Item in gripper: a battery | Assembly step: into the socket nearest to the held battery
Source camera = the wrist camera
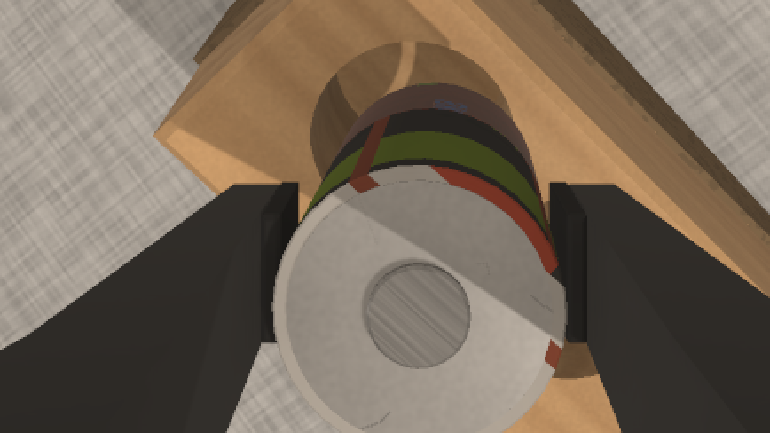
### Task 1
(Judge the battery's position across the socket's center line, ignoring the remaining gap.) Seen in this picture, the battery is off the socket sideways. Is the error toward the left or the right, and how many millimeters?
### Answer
Toward the right, 3 mm
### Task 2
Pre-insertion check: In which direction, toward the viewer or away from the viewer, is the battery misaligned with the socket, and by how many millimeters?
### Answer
Away from the viewer, 2 mm
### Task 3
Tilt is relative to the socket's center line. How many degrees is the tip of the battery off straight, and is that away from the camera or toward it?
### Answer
11°, away from the camera
